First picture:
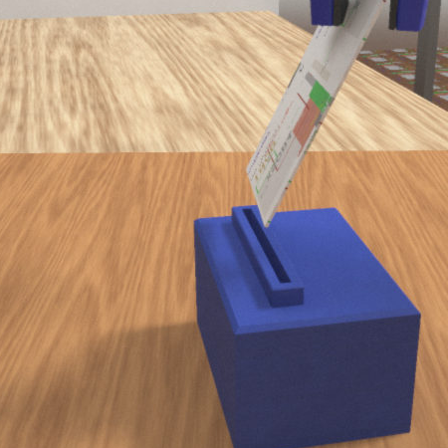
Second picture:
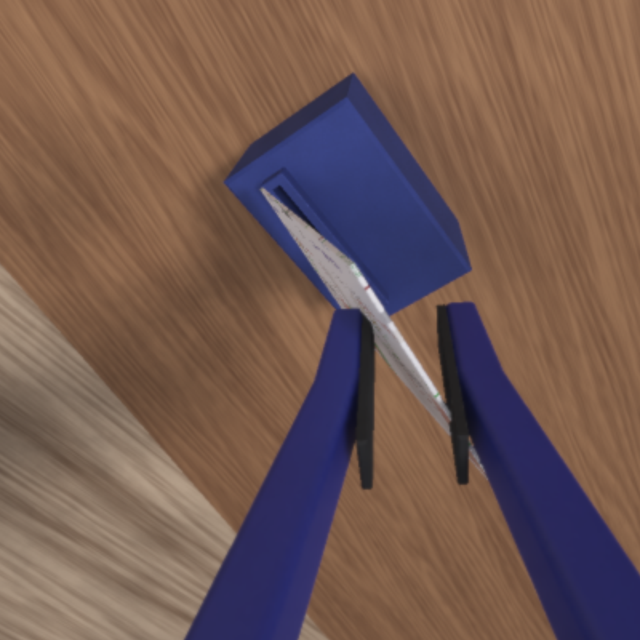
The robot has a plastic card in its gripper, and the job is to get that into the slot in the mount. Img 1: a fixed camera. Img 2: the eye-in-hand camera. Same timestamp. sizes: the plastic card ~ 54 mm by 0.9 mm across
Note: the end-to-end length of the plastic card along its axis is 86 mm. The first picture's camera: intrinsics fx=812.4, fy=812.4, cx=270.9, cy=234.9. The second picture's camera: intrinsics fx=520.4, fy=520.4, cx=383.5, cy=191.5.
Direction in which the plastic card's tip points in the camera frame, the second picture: [-0.38, -0.14, 0.91]
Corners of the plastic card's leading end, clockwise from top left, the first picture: (246, 171), (248, 172), (266, 226), (263, 225)
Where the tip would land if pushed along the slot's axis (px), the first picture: (255, 234)
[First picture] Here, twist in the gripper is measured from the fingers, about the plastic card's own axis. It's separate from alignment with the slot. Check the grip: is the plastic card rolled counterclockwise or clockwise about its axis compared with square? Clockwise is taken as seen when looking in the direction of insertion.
Counterclockwise
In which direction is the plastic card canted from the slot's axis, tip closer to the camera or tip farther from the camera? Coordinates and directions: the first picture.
Closer
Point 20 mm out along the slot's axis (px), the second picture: (321, 281)
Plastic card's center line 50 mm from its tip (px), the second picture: (360, 312)
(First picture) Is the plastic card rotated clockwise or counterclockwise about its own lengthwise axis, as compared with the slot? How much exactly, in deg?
Clockwise, 6 deg
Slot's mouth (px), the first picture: (264, 242)
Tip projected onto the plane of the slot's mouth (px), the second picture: (313, 237)
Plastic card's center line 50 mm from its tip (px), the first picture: (331, 48)
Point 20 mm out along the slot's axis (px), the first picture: (264, 180)
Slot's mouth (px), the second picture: (327, 248)
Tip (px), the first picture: (255, 196)
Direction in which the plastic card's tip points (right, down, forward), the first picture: [-0.45, 0.85, 0.28]
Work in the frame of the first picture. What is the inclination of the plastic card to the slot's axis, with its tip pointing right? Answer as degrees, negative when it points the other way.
-26
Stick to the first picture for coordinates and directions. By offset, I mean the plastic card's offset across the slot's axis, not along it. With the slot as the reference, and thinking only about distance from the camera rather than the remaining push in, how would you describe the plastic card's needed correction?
Closer to the camera
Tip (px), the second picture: (308, 256)
